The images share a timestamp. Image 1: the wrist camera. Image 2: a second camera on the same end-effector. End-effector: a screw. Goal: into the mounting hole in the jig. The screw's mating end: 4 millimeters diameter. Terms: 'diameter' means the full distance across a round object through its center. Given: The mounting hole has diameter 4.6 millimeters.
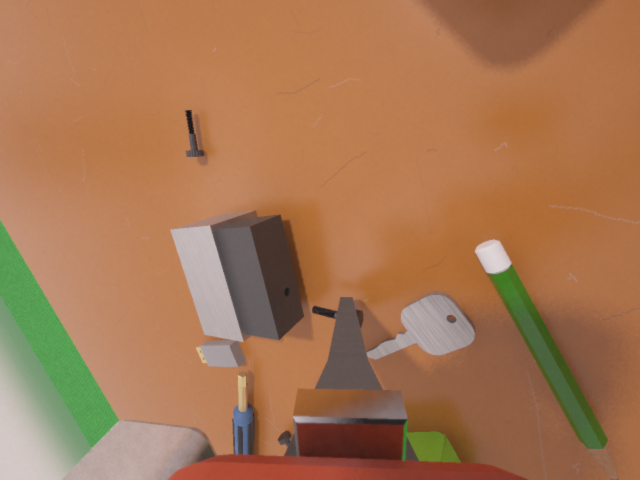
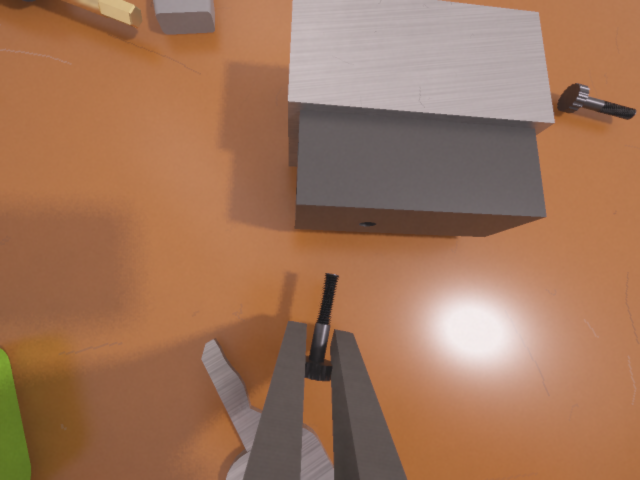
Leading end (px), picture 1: [313, 309]
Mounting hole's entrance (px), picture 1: [287, 292]
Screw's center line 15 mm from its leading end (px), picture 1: [340, 316]
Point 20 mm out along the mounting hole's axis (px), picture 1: [320, 294]
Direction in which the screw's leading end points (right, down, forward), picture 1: [-0.88, -0.11, 0.47]
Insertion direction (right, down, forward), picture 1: [-0.85, 0.04, 0.53]
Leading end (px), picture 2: [332, 274]
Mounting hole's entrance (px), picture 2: [367, 224]
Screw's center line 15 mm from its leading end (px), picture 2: [321, 334]
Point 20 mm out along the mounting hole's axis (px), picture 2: [368, 301]
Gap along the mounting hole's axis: 13.5 mm
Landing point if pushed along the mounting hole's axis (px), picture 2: [332, 223]
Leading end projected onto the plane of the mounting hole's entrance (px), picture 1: [292, 307]
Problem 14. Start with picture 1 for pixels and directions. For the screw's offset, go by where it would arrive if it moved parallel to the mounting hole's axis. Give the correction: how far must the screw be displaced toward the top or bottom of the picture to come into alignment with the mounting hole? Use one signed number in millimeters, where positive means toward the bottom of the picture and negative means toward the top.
-7.5 mm
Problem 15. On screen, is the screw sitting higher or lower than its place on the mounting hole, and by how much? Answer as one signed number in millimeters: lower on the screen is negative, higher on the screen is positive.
-7.5 mm
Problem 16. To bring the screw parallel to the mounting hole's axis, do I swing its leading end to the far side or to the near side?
Far side
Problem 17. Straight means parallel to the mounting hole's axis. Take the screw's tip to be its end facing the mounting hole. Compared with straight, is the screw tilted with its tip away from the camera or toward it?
It's tilted with its tip toward the camera.
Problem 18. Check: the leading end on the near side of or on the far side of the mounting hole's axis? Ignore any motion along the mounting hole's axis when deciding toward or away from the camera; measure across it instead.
Far side
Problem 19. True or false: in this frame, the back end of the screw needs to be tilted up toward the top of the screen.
True
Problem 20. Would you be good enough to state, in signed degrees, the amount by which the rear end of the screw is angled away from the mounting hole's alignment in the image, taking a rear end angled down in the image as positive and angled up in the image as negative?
+8°
